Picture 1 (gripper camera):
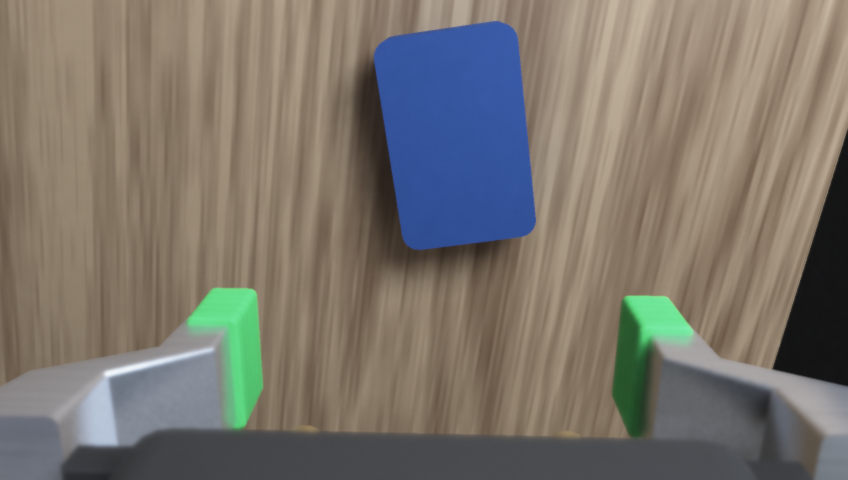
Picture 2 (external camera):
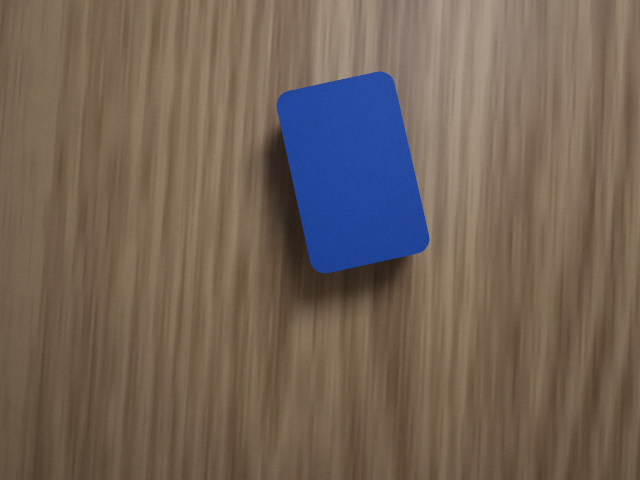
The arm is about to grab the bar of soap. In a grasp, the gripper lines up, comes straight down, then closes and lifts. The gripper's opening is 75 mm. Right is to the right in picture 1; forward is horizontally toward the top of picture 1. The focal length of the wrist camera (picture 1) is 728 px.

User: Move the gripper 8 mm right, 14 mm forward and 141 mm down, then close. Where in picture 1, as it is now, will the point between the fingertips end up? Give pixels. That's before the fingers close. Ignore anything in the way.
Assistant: (459, 149)

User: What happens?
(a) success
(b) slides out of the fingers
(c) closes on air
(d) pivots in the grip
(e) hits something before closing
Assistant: c

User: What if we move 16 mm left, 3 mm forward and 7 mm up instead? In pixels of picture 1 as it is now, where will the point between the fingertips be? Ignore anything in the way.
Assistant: (357, 344)

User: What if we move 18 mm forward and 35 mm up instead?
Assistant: (436, 338)

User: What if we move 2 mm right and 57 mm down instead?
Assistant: (444, 254)
